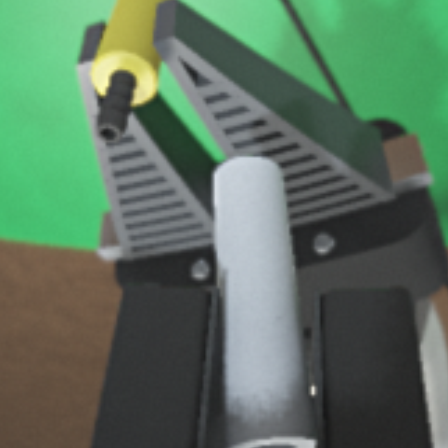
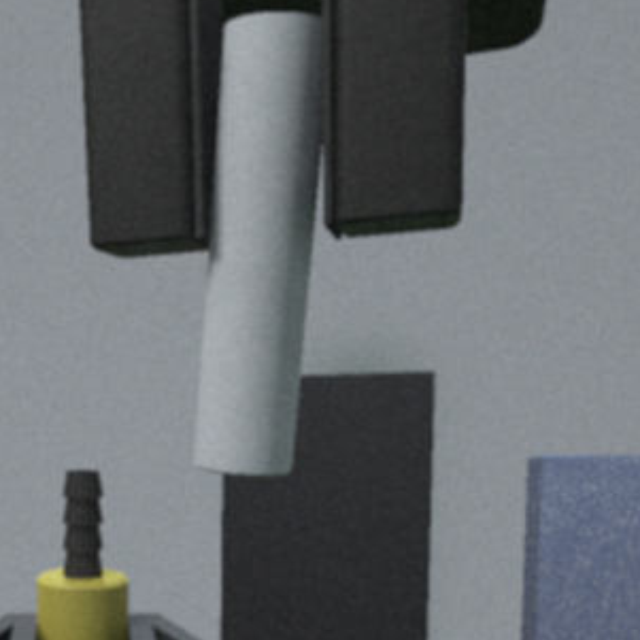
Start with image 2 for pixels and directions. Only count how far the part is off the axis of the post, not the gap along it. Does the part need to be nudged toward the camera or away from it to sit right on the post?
Away from it

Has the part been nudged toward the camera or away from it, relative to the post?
Toward it

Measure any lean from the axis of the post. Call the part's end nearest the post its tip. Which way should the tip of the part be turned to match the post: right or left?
Right

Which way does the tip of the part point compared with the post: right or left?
Left

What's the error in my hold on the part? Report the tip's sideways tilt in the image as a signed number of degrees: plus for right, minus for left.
-3°

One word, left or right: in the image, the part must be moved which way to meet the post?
left

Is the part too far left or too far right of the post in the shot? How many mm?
Right, 20.4 mm

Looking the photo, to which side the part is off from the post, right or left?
Right

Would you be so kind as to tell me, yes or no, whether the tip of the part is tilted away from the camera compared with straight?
Yes
